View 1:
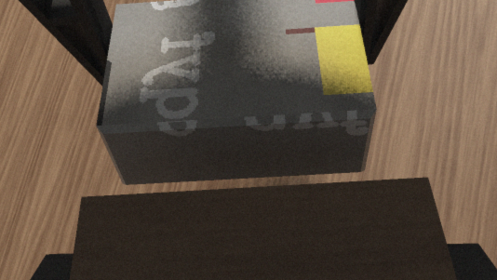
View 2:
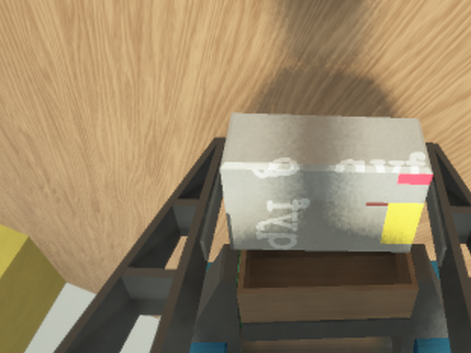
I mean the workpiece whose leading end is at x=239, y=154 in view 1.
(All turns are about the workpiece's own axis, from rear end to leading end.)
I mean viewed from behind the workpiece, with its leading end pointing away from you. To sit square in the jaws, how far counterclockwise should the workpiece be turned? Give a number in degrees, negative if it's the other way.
-2
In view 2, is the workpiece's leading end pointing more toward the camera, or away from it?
Away
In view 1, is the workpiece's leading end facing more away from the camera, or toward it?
Toward
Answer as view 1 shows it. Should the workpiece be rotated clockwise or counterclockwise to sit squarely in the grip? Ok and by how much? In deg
Counterclockwise, 2°
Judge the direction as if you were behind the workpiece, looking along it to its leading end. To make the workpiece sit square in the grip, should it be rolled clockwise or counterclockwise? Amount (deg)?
Clockwise, 2°
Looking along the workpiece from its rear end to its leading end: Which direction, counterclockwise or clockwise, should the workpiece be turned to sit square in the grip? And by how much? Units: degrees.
Clockwise, 2°
